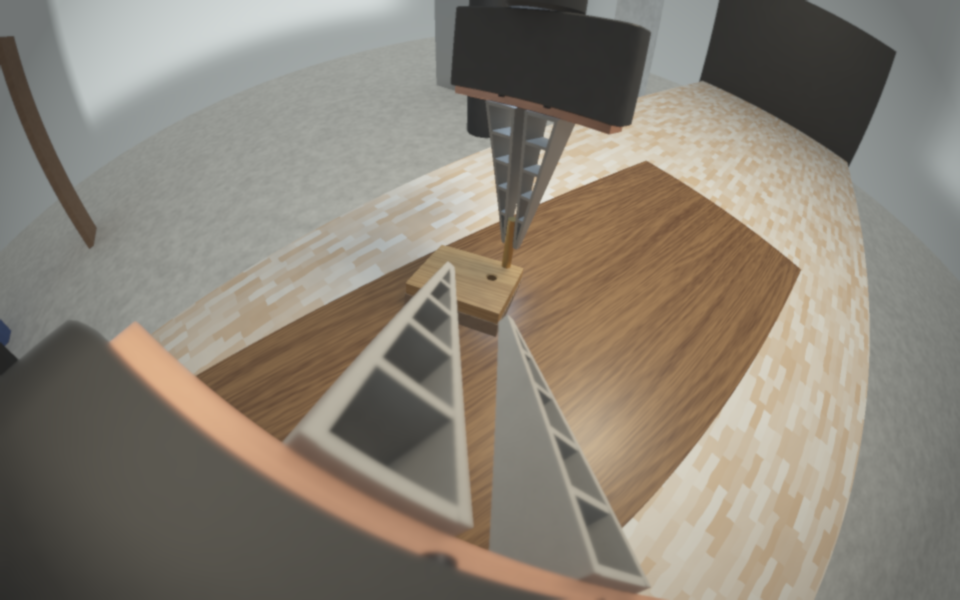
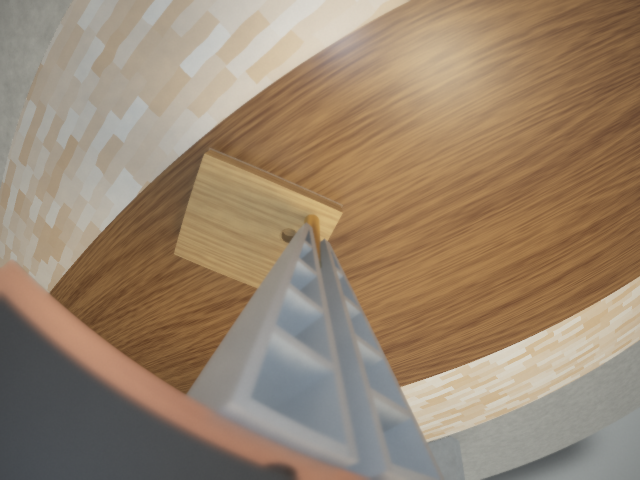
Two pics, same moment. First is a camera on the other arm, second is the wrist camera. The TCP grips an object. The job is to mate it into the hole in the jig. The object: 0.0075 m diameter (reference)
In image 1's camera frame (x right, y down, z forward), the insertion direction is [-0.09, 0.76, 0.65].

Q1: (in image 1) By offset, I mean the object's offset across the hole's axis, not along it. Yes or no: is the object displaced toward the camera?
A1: No
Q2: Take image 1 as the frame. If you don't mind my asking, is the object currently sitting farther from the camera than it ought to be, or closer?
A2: farther
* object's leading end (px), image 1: (506, 265)
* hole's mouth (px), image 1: (491, 277)
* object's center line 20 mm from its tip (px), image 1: (509, 244)
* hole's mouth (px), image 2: (288, 236)
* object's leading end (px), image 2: (311, 221)
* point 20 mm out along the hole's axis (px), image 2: (285, 256)
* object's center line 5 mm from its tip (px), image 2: (311, 225)
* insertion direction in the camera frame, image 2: [-0.01, -0.45, 0.89]
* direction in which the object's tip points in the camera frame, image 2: [-0.01, -0.45, 0.89]
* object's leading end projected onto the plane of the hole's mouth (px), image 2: (311, 218)
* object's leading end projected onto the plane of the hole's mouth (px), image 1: (505, 269)
